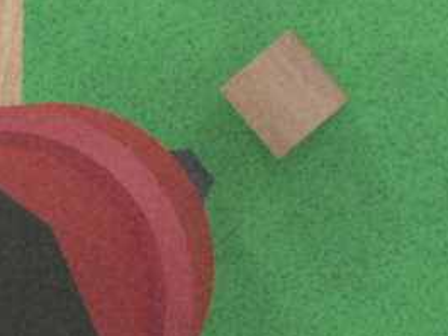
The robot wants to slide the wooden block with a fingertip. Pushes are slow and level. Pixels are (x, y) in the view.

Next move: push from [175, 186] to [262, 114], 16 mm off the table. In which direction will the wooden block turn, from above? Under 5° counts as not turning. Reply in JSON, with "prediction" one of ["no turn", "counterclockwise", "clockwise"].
{"prediction": "no turn"}
